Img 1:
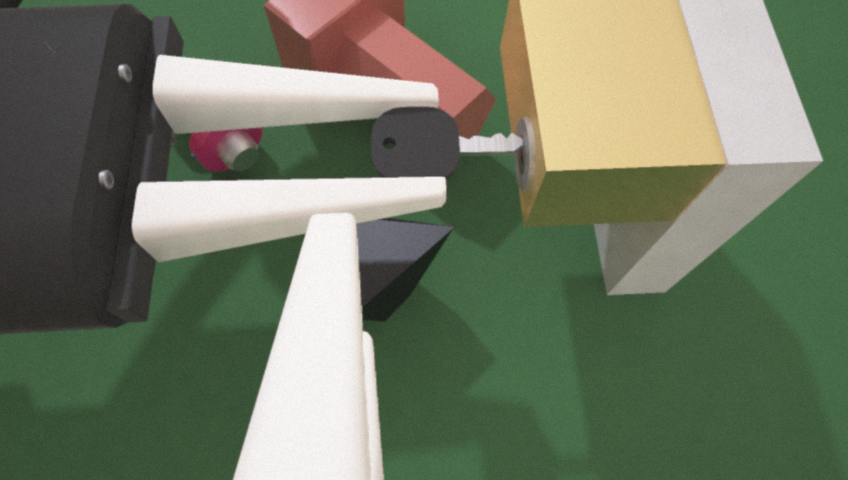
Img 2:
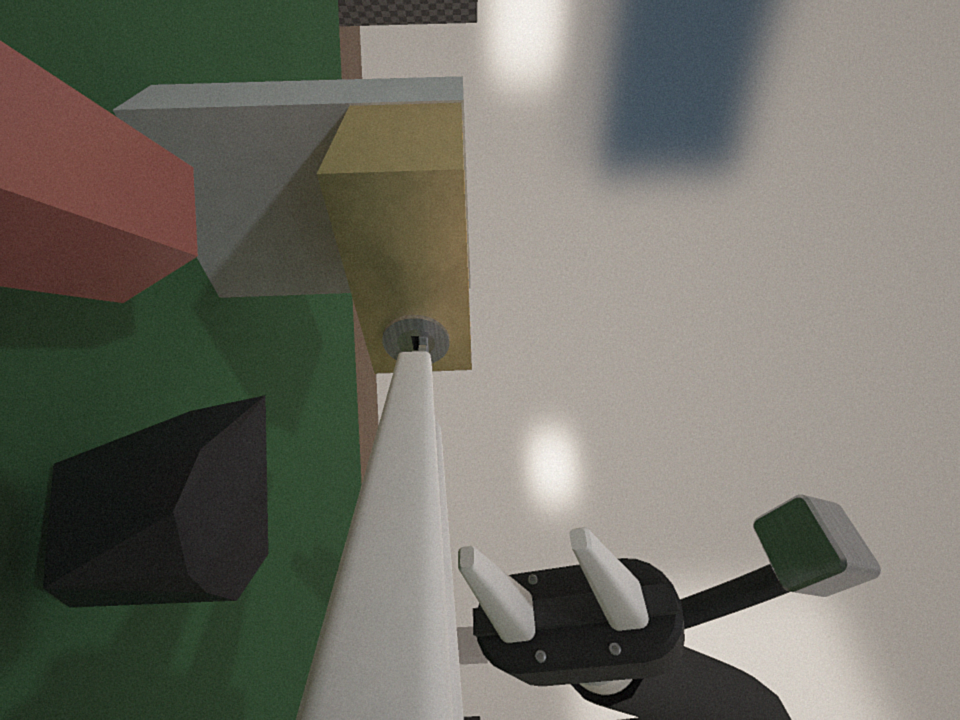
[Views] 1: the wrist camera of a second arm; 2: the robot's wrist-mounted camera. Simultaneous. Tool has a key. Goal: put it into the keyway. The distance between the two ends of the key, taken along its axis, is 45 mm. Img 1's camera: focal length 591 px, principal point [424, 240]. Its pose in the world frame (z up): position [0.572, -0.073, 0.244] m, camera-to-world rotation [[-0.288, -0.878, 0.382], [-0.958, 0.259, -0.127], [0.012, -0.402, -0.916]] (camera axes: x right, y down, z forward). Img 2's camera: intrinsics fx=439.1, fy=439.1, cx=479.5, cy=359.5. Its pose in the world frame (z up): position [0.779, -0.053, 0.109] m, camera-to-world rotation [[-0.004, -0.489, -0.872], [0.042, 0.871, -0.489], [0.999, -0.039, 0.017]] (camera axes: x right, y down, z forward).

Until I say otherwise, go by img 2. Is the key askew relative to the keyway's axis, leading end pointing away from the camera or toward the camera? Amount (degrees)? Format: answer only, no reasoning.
away, 1 degree

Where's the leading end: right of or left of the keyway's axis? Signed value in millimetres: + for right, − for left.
2.6

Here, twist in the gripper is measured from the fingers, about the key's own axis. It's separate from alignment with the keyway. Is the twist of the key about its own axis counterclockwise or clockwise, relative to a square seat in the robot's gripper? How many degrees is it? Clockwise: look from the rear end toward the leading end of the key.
0 degrees

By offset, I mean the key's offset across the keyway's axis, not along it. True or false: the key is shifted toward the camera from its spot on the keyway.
True

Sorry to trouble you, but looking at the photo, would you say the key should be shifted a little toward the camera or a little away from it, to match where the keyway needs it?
away

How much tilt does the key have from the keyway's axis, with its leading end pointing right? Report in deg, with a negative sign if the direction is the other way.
0
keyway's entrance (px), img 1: [521, 154]
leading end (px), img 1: [521, 143]
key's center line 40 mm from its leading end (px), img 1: [388, 146]
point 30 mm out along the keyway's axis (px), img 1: [422, 158]
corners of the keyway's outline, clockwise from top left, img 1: [521, 142], [523, 162], [522, 166], [519, 147]
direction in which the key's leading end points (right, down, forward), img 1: [1.00, -0.02, 0.03]
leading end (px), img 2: [424, 338]
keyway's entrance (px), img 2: [416, 343]
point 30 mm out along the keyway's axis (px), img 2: [409, 417]
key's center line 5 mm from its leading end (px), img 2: [423, 349]
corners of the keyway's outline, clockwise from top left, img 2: [410, 336], [418, 335], [421, 350], [413, 350]
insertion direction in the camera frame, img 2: [-0.04, -0.73, 0.68]
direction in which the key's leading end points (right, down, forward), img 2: [-0.04, -0.72, 0.70]
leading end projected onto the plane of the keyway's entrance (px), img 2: [424, 338]
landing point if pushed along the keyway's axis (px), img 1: [522, 143]

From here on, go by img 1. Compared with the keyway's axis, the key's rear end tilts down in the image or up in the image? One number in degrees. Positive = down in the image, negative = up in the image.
-1
